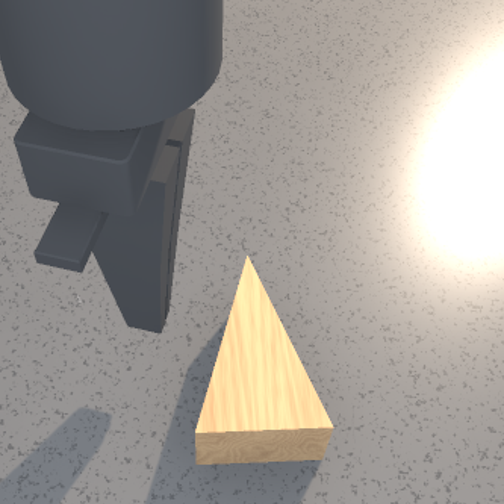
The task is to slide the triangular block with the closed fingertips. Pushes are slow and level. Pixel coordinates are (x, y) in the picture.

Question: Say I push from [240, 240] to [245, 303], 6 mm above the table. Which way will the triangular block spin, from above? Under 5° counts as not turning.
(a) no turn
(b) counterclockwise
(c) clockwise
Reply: a
